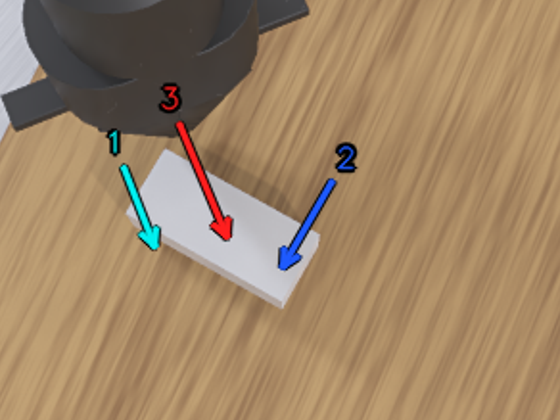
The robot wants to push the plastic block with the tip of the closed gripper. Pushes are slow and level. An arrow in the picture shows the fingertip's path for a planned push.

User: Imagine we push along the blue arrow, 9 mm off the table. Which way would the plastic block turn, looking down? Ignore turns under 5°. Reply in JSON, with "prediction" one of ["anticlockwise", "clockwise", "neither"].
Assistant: {"prediction": "clockwise"}
